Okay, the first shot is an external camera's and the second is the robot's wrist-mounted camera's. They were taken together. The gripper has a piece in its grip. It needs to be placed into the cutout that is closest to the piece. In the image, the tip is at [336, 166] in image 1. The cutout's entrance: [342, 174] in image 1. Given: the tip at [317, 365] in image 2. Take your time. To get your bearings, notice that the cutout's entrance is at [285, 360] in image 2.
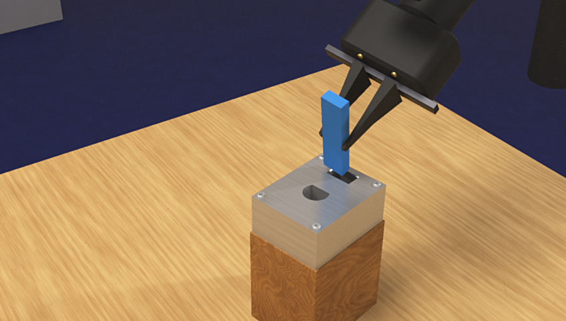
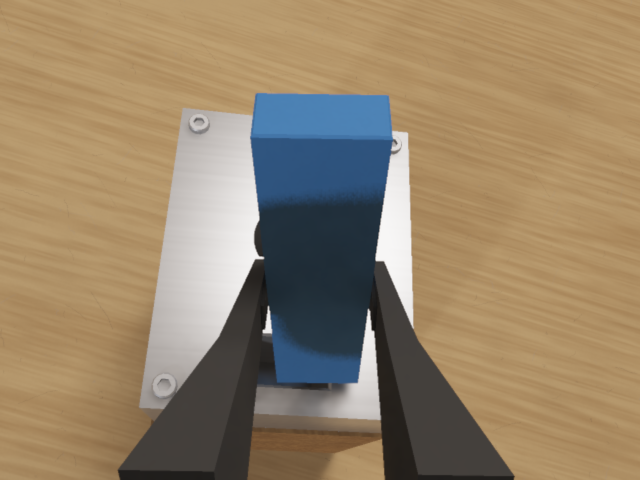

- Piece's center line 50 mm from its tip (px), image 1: [335, 127]
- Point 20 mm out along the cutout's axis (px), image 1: [343, 154]
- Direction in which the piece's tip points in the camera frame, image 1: [0.07, 0.64, 0.77]
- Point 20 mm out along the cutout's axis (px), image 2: [293, 344]
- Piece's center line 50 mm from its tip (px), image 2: [319, 248]
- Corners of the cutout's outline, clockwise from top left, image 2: [243, 334], [330, 339], [328, 387], [239, 382]
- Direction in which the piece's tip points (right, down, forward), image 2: [-0.01, 0.61, 0.79]
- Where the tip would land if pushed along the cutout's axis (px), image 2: [315, 368]
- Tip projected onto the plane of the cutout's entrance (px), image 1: [336, 170]
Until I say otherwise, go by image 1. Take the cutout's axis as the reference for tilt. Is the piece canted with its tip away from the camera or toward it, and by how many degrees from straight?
Tip away from the camera, 17°
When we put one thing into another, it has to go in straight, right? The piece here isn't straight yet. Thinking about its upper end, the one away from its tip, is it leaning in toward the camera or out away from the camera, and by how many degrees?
In toward the camera, 17 degrees.
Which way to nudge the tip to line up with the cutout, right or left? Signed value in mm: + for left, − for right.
-5.5
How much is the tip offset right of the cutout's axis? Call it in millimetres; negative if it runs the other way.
-5.5
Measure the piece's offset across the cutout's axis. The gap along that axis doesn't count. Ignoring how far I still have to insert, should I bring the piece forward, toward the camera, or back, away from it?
I should bring it forward.
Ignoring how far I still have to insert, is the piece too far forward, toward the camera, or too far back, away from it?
It's too far back.
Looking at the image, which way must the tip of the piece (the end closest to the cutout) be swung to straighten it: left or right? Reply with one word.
left
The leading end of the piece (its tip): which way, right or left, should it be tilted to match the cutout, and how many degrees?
Left, 3°
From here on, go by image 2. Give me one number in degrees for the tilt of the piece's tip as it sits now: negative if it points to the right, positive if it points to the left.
-7°
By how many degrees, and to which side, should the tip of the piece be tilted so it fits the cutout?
7° to the left
